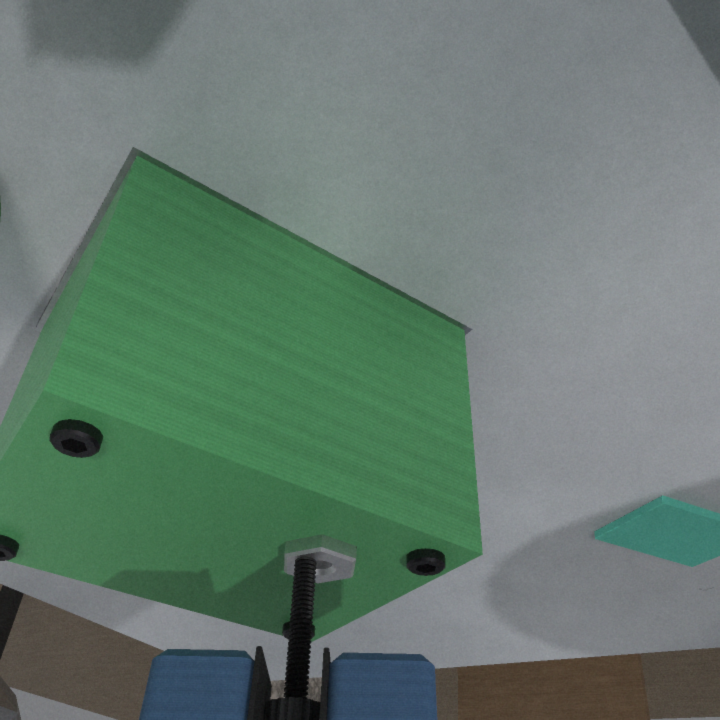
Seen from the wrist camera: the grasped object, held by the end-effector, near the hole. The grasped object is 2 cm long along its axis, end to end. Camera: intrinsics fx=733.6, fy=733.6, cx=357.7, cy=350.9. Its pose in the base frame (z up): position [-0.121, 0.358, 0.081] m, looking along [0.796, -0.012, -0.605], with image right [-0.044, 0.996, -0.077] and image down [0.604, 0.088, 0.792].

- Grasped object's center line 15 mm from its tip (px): (296, 679)
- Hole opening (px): (319, 567)
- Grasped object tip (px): (305, 561)
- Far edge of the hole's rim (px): (318, 573)
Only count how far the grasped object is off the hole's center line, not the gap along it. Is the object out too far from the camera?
No
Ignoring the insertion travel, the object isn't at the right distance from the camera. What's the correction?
Move it farther from the camera.
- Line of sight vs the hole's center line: 65.7°
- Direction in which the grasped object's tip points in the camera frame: [0.02, -0.76, 0.65]
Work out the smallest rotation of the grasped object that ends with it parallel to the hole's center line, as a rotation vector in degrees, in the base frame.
[1, 0, 0]
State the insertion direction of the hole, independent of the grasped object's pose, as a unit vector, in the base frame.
[0.06, -0.04, -1.00]
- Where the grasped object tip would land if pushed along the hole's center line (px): (305, 560)
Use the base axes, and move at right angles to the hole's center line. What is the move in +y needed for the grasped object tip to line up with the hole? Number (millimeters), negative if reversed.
1.8
